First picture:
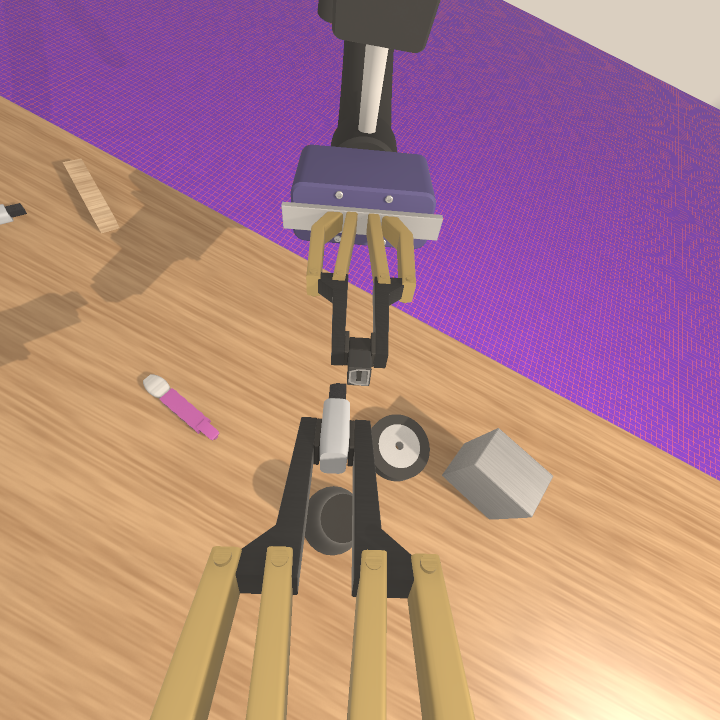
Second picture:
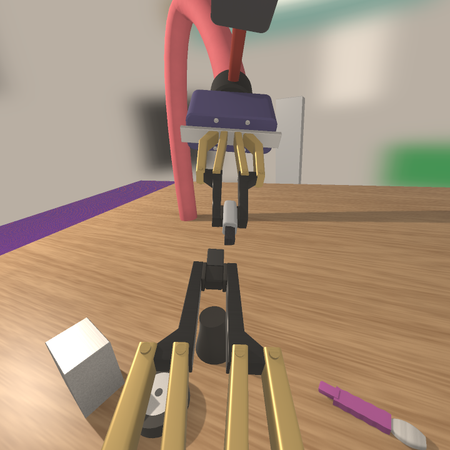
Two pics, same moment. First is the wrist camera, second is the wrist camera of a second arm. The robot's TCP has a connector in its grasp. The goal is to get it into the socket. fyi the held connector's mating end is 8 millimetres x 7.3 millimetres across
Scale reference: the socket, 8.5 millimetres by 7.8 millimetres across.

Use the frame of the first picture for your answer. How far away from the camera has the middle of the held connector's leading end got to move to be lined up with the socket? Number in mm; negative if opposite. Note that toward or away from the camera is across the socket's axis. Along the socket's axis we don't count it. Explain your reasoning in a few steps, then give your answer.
The first picture: leading end at (337, 389), socket at (359, 377)
The second picture: leading end at (229, 242), socket at (215, 253)
Let g be the gap along the axis, d the offset away from the first picture's camera, and s the offset to the right in the first picture
s ≈ -9.5 mm
In the first picture it looks 5.2 mm out along the axis: 0.69 g + 0.72 d + 0.03 s = 5.2
In the second picture it looks 8.6 mm out along the axis: 0.81 g - 0.58 d + 0.02 s = 8.6
Solving: g = 9.7 mm, d = -1.6 mm
=> 1.6
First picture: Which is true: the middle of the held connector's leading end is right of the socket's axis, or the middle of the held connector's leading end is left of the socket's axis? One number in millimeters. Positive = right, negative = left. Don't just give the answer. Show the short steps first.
Leading end at (337, 389), socket at (359, 377)
Gap along the axis ≈ 9.7 mm
Pushed straight in, it lands at (338, 374)
Its miss has a component of 20.3 px left
Scale that way ≈ 2.14 px/mm
Offset = 20.3 / 2.14 = 9.5 mm
=> -9.5
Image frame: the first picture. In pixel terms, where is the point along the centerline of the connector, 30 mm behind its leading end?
(334, 445)
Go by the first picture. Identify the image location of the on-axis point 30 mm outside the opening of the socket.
(358, 428)
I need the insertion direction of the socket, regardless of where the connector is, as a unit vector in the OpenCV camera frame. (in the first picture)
[0.00, -0.63, 0.77]
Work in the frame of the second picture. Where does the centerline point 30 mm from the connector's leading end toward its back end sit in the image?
(229, 212)
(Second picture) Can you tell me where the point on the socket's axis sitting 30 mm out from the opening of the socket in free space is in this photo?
(217, 221)
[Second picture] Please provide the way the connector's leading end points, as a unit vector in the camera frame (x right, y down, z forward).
[-0.02, 0.71, -0.70]
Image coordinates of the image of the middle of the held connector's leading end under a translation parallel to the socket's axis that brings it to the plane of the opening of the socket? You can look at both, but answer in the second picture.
(229, 253)
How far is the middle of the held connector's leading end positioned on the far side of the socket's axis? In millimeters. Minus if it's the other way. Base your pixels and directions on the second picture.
-0.9
